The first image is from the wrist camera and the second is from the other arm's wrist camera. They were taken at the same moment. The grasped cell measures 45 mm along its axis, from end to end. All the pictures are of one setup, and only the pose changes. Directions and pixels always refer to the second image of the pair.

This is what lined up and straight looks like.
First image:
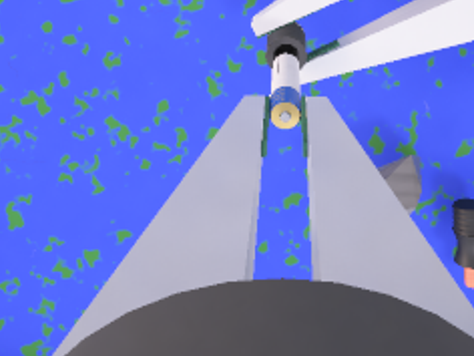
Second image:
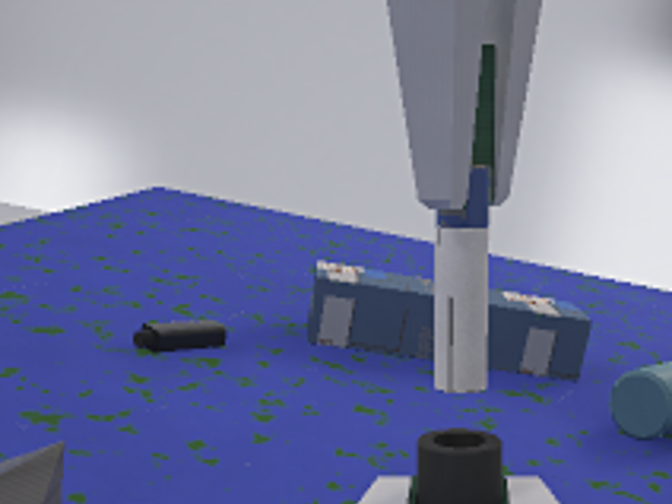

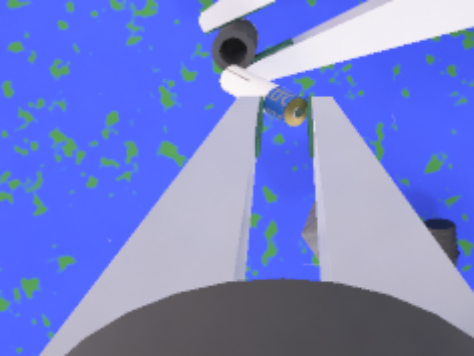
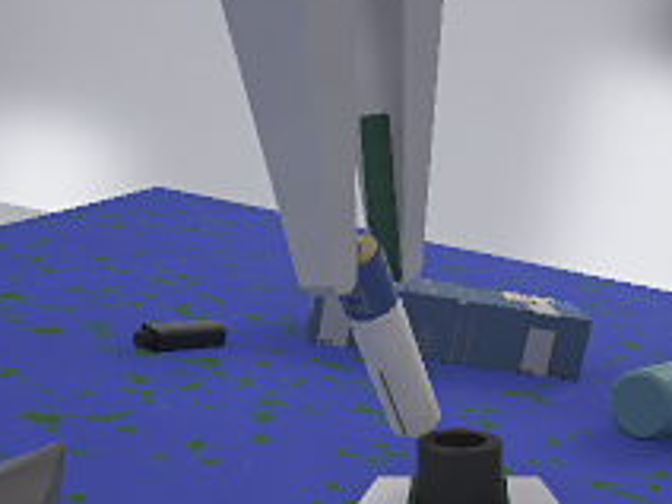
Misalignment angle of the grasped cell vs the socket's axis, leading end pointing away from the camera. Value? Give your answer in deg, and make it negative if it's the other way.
31

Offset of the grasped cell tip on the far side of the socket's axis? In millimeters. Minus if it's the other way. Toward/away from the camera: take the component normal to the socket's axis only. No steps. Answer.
4.8

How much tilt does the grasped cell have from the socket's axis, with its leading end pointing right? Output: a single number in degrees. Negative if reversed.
14
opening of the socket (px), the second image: (459, 439)

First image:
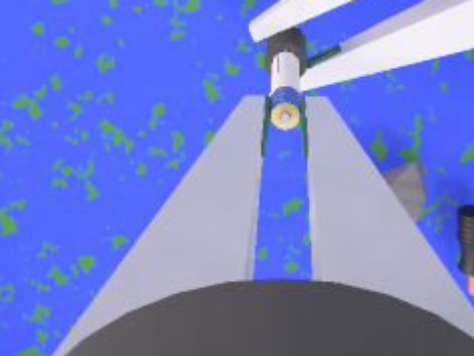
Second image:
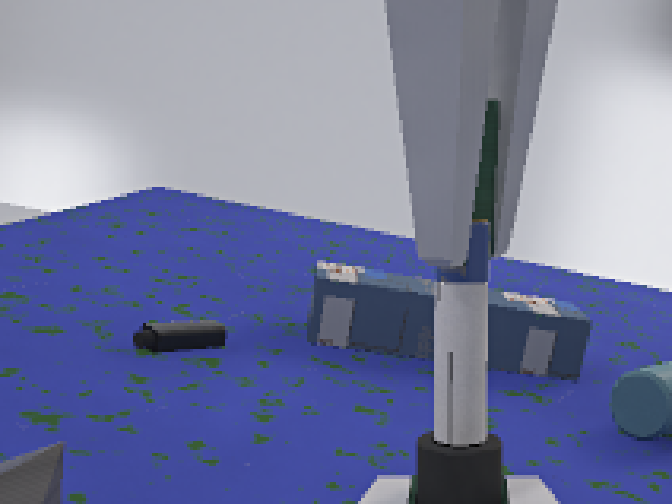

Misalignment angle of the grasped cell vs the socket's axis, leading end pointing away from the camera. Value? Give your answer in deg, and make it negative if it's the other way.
0

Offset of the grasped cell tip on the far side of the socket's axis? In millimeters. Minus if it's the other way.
0.0

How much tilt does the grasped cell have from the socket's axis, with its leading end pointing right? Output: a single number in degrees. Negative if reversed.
0
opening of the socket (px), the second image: (459, 439)

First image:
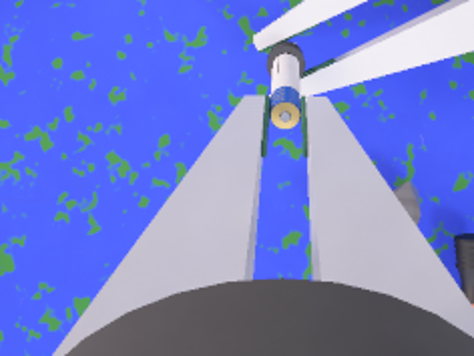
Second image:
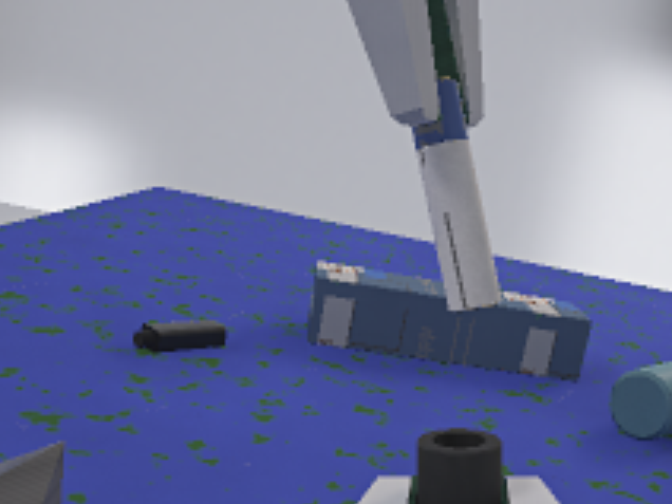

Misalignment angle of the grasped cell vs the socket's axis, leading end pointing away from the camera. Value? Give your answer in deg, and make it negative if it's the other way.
-6

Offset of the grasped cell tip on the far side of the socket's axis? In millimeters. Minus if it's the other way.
-1.2

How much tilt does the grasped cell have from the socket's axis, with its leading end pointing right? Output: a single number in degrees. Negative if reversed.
12
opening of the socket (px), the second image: (459, 439)

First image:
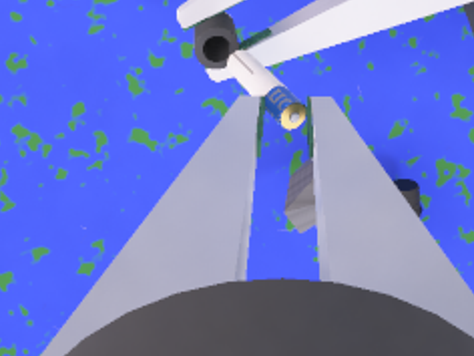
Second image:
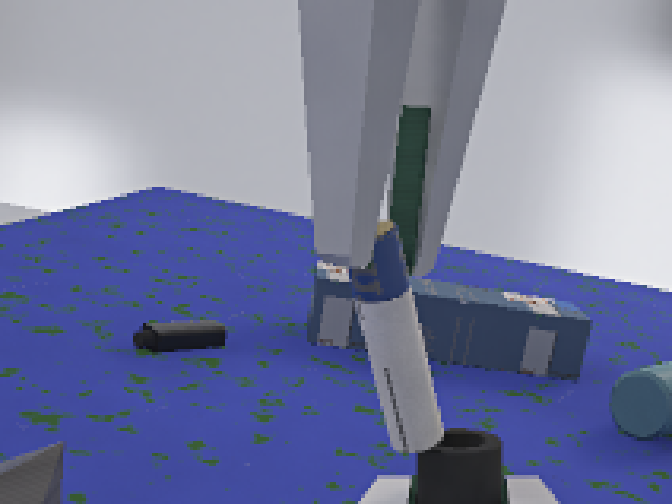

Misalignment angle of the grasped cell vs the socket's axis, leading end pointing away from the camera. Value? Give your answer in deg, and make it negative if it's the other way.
16

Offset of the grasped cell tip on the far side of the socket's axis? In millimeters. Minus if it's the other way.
-5.3

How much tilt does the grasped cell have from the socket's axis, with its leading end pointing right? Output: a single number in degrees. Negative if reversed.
11
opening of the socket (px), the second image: (459, 439)
